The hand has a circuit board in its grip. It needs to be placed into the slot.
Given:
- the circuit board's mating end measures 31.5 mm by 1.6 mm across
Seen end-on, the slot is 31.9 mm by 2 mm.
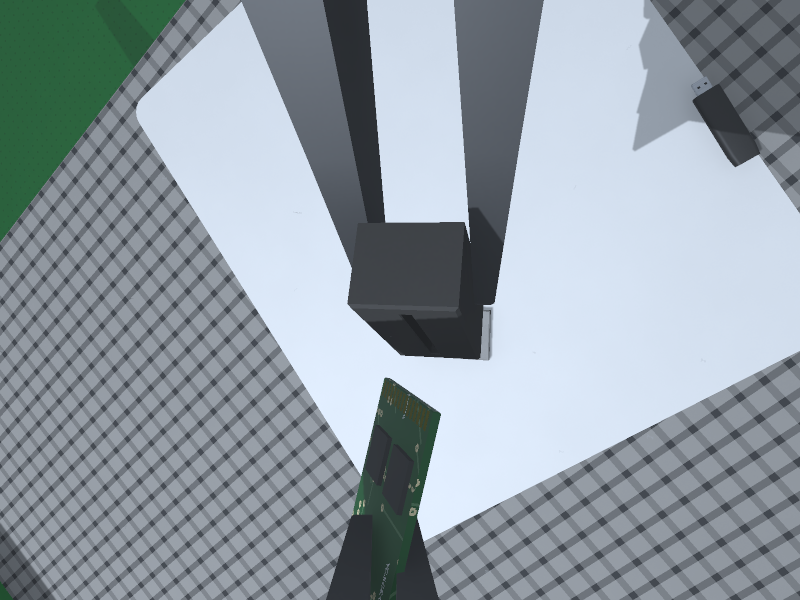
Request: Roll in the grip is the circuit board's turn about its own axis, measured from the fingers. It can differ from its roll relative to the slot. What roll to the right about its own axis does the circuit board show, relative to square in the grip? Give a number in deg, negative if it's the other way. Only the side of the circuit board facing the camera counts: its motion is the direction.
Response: 16

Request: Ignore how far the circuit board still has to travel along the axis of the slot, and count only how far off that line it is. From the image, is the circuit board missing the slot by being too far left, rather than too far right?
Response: Yes

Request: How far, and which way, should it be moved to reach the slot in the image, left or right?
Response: 1.6 mm right
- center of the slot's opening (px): [422, 337]
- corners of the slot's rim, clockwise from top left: [399, 314], [410, 315], [439, 354], [431, 353]

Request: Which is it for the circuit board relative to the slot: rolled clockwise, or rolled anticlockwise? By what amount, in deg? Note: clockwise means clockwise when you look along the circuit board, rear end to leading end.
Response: clockwise, 33°

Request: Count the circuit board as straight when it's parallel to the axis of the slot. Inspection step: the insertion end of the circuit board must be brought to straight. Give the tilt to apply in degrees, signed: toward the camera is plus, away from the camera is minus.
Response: -16°

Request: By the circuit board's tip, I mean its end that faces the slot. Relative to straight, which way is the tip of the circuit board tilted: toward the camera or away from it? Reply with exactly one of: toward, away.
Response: toward
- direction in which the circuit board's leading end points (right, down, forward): [0.23, -0.97, 0.01]

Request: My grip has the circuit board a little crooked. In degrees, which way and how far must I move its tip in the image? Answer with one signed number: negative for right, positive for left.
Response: 8°

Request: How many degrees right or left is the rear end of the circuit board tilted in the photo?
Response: 8° left.
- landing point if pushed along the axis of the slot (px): [414, 339]
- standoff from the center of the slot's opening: 11.0 mm
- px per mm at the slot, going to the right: 5.0
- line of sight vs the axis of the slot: 77°
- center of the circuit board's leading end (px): [409, 392]
